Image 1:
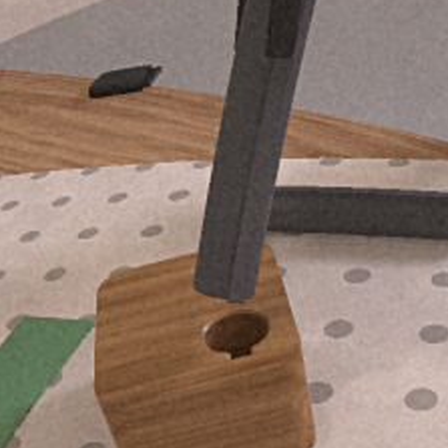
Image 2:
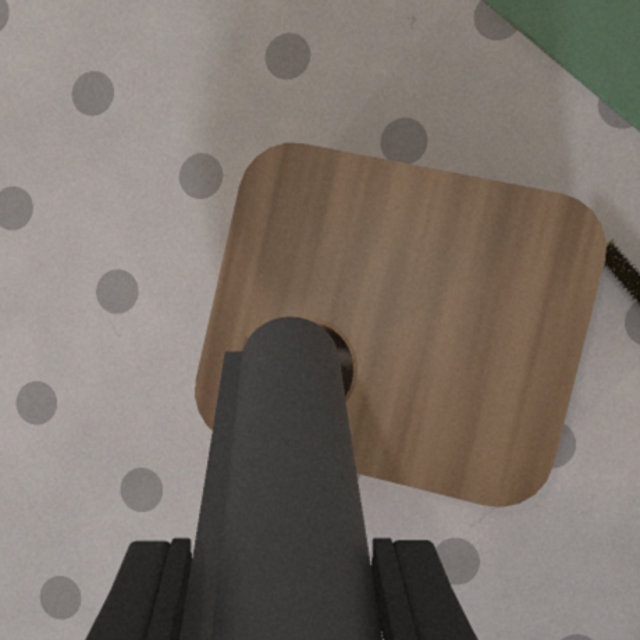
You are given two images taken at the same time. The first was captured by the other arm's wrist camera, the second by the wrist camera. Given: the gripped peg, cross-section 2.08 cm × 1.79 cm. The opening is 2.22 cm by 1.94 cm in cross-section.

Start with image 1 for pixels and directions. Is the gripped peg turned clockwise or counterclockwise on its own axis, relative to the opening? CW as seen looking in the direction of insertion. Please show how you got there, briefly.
Across its tip, its midline runs from (195, 289) to (251, 292)
Matched to the opening, that would run from (194, 287) to (252, 294)
So it's rolled about 11° counterclockwise
Final answer: Counterclockwise
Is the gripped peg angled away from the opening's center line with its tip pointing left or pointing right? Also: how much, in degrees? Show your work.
Tip at (223, 290)
50 mm back along its center line: (255, 116)
If it were straight, that would be at (189, 129)
The difference has a component of 69.5 px right
At about 3.89 px/mm, that's 69.5 / 3.89 = 17.9 mm
Its tail end leans asin(17.9 / 50) = 21° that way, so its tip points left
Final answer: 21 degrees left
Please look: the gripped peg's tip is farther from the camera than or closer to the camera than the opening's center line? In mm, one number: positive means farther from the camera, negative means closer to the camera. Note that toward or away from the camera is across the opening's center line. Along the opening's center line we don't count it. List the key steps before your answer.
Tip at (223, 290), opening at (235, 330)
Gap along the axis ≈ 14.8 mm
Pushed straight in, it lands at (232, 332)
Its miss has a component of 1.0 px closer to the camera
Scale that way ≈ 1.97 px/mm
Offset = 1.0 / 1.97 = 0.5 mm
Final answer: -0.5
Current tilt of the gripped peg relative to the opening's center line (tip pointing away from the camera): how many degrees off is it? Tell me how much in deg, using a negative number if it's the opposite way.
-16
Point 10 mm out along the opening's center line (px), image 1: (229, 302)
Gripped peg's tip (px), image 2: (290, 362)
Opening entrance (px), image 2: (304, 369)
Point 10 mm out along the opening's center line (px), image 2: (296, 368)
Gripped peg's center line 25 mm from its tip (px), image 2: (291, 421)
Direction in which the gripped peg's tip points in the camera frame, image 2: [-0.02, -0.42, 0.91]
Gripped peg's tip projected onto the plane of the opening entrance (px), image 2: (303, 364)
